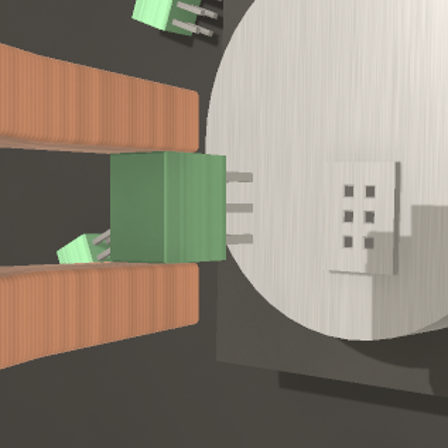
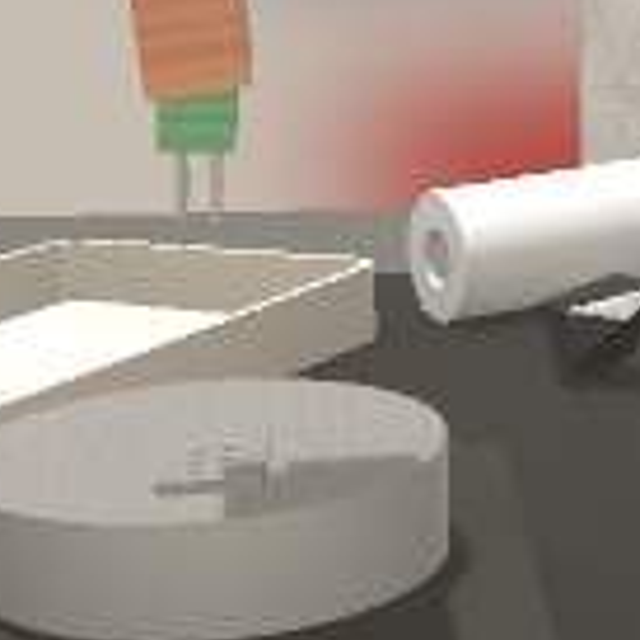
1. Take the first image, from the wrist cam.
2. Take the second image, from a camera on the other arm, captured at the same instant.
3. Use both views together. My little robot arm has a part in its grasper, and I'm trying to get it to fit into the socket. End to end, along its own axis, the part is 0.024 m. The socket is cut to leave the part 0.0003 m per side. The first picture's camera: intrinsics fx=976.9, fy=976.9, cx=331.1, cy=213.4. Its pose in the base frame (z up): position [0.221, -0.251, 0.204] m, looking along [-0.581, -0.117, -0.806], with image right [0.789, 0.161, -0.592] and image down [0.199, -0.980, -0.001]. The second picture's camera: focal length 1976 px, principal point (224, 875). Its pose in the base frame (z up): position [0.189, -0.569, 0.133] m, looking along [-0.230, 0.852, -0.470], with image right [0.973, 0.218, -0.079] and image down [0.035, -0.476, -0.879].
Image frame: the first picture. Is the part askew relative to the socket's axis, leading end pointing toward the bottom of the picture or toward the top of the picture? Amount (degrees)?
0°
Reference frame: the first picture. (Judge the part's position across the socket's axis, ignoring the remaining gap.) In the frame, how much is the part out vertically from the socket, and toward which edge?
1.6 mm, toward the top edge
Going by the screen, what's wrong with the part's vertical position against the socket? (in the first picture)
It's high
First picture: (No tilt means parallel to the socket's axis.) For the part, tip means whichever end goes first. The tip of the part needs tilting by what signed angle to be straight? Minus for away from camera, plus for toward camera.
+4°
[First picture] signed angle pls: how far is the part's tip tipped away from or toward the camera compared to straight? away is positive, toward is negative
+4°
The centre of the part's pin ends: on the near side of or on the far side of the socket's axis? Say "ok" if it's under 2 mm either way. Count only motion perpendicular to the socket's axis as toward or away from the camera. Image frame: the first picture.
ok
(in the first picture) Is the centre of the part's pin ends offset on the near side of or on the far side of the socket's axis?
near side
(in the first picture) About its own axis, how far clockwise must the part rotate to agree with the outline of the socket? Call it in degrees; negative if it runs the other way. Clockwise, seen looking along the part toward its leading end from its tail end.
2
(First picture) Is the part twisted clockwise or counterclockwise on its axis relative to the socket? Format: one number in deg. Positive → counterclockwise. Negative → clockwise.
2
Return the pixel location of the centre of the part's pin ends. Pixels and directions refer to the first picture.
(237, 208)
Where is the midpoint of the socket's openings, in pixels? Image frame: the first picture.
(358, 217)
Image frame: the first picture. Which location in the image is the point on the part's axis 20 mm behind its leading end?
(155, 207)
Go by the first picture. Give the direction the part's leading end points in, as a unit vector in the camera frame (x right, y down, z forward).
[0.53, 0.00, 0.85]
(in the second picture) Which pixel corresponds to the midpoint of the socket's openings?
(212, 459)
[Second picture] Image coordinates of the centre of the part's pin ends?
(198, 212)
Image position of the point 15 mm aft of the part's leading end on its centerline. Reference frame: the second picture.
(197, 105)
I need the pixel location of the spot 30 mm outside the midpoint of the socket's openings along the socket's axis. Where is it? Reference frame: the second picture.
(196, 262)
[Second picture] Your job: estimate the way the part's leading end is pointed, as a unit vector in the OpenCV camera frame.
[0.00, 0.88, 0.47]
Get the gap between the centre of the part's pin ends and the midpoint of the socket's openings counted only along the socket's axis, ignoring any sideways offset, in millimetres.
36.9 mm
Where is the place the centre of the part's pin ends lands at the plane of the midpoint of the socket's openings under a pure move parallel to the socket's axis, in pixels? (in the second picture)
(218, 456)
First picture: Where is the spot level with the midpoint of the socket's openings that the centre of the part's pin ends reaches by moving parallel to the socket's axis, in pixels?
(362, 209)
